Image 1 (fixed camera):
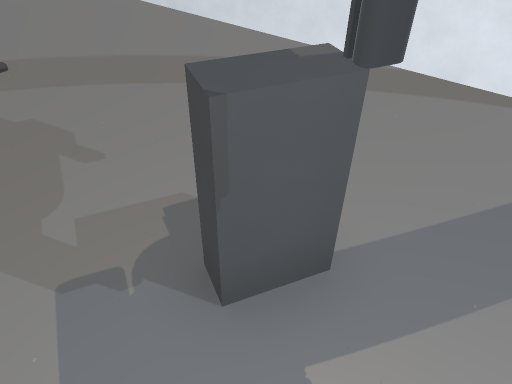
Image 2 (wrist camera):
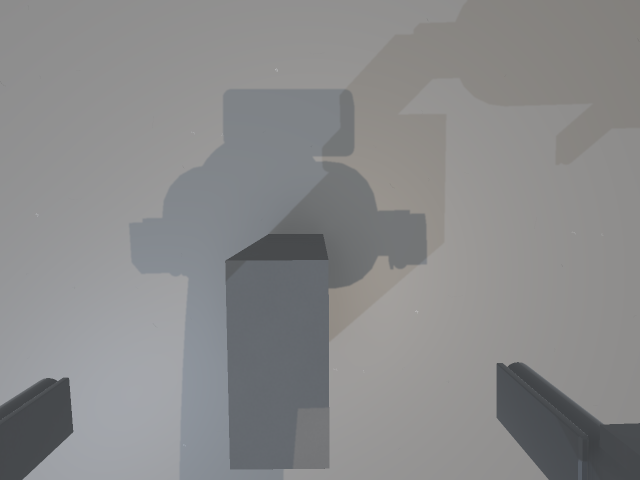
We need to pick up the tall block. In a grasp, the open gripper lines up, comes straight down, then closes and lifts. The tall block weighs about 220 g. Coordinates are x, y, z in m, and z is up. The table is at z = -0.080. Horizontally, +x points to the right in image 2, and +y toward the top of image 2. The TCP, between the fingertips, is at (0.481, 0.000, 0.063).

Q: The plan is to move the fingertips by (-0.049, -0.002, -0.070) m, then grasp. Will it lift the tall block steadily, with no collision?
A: No.

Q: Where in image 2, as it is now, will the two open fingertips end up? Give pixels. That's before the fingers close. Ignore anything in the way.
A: (45, 335) and (309, 326)
